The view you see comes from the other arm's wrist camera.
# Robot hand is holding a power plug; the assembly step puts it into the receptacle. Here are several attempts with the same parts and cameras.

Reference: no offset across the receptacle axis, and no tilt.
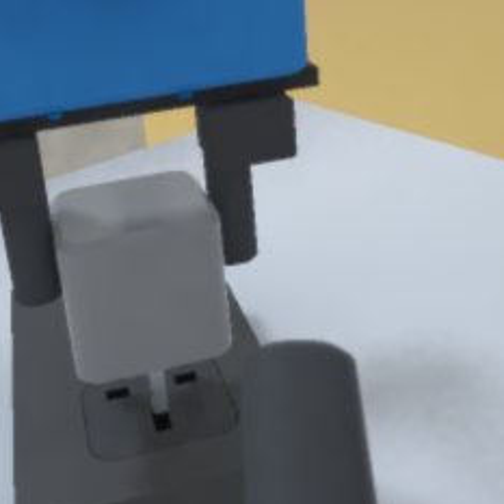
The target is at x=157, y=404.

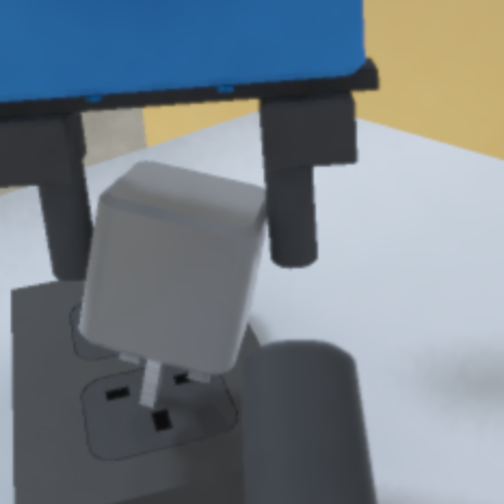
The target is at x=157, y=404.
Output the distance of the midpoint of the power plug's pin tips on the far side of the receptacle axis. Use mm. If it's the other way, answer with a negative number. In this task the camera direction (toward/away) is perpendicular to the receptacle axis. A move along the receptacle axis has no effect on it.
-4.1
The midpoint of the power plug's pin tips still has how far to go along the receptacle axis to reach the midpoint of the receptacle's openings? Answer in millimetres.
9.7 mm

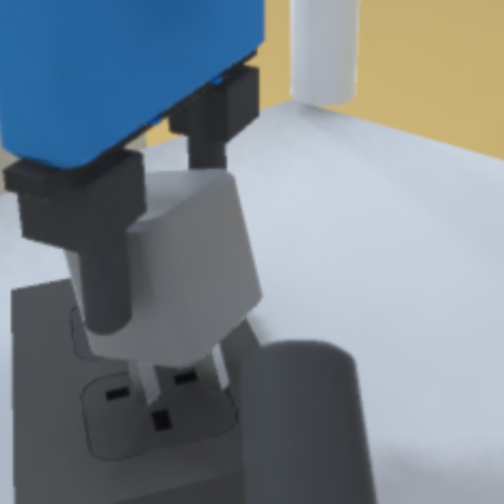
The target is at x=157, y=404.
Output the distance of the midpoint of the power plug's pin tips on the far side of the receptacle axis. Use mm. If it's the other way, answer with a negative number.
1.0
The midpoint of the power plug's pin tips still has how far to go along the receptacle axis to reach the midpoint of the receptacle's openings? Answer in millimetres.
4.6 mm

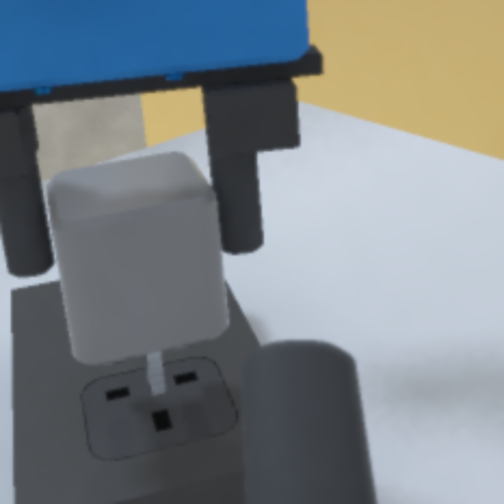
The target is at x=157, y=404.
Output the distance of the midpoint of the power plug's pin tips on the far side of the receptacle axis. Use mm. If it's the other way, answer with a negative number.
0.2
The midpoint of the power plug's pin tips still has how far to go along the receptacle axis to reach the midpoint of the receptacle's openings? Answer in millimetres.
11.5 mm

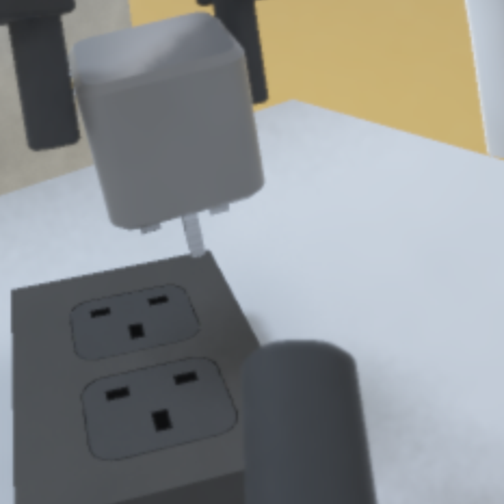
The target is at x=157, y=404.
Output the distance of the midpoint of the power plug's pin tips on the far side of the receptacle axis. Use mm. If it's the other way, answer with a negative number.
9.8
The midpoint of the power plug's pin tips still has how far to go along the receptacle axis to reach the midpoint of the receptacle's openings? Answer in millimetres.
50.1 mm

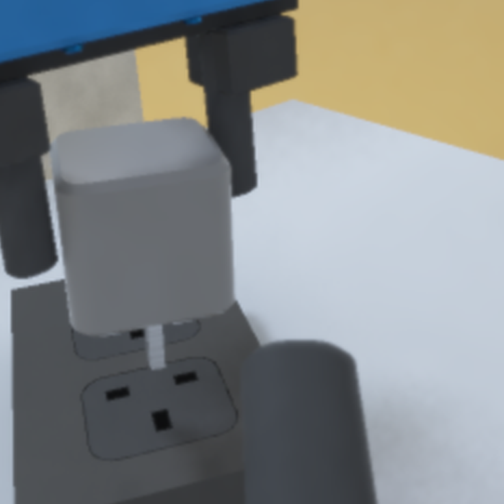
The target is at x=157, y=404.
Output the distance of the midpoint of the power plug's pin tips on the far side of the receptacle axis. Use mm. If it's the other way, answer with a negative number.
-5.9
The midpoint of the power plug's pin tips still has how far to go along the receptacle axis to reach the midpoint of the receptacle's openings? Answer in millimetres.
24.9 mm

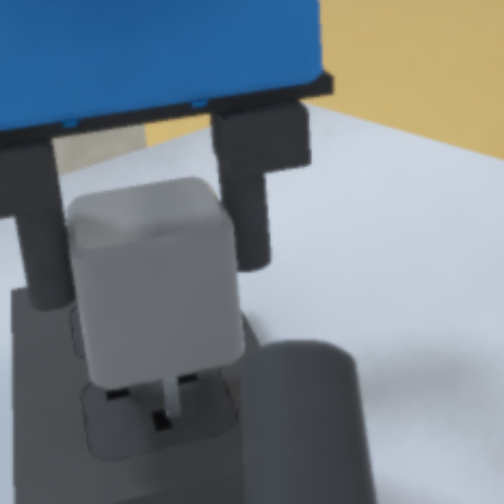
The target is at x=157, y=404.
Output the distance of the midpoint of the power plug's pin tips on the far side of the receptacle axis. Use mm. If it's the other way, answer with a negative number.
0.3
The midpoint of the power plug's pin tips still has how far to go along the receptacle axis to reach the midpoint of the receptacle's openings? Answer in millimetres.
2.7 mm
